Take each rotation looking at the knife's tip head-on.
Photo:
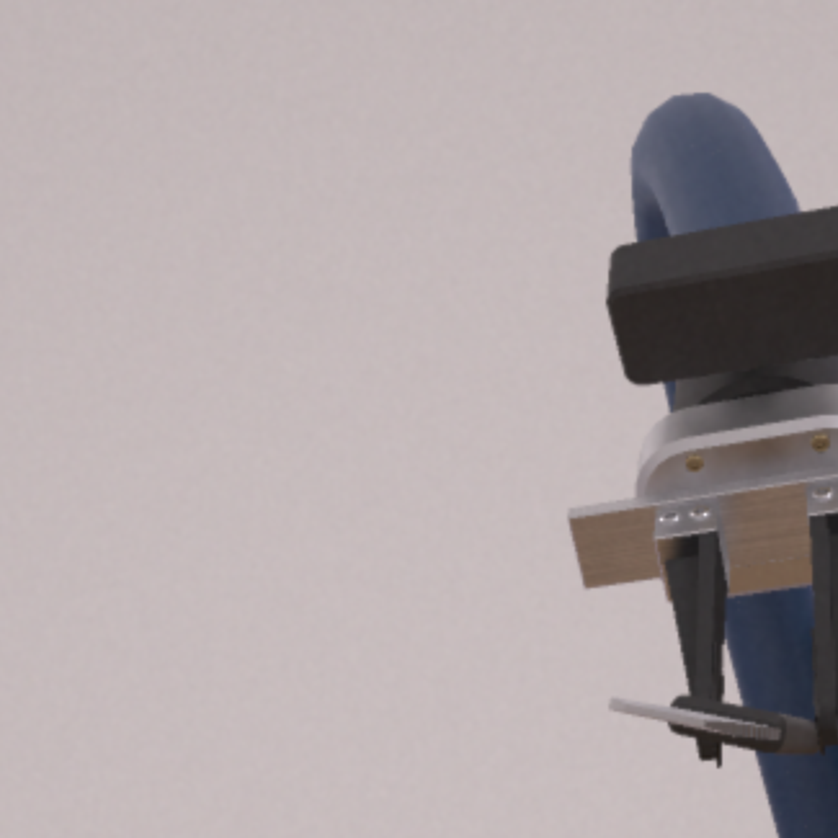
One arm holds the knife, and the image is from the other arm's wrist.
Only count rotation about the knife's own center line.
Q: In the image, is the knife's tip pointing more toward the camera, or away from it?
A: Toward

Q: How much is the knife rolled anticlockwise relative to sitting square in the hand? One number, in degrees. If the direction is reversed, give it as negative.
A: -19
